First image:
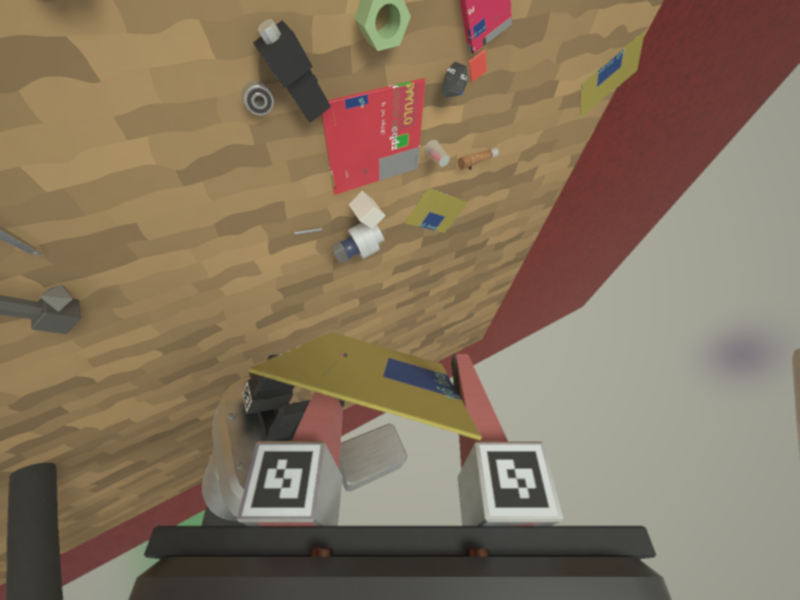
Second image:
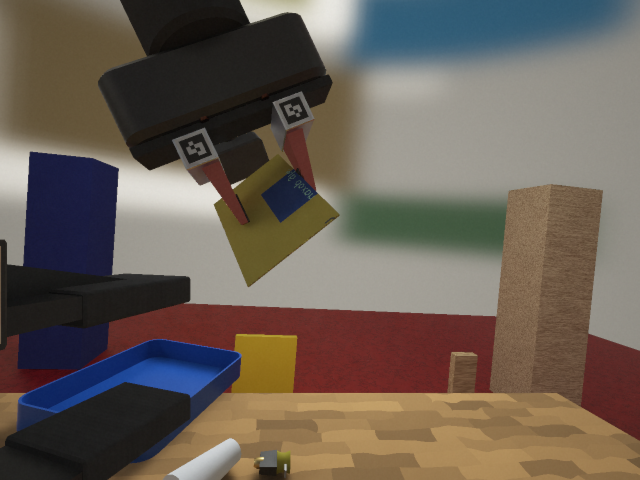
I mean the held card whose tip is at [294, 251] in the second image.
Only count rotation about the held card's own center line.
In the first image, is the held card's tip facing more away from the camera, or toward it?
Away
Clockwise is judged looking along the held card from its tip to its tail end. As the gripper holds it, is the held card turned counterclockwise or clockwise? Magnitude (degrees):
Counterclockwise, 16°
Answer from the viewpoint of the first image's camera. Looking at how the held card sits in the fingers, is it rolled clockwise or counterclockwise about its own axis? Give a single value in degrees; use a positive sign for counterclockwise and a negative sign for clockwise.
-16
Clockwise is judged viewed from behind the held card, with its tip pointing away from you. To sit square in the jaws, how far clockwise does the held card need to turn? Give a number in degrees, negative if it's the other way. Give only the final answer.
-16
